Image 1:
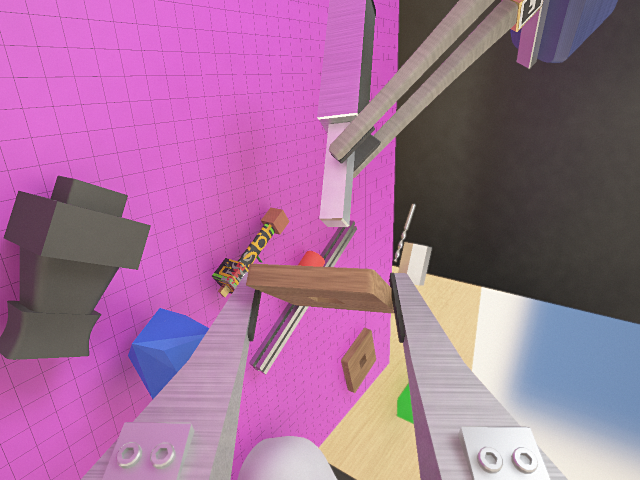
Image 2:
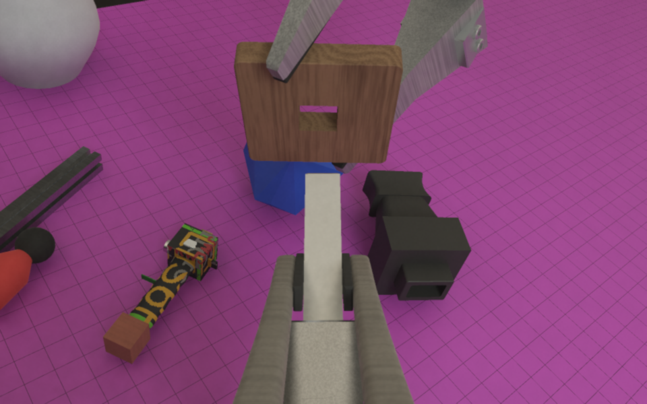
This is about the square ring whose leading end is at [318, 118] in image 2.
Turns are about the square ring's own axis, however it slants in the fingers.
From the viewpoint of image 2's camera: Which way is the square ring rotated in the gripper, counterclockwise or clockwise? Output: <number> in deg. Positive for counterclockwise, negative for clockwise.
-19

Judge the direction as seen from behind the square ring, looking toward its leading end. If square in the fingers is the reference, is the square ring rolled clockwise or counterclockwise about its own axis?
Counterclockwise

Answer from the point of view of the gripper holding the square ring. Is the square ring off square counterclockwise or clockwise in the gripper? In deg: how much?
Counterclockwise, 19°

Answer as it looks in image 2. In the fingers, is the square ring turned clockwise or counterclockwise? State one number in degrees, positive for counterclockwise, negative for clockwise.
-19
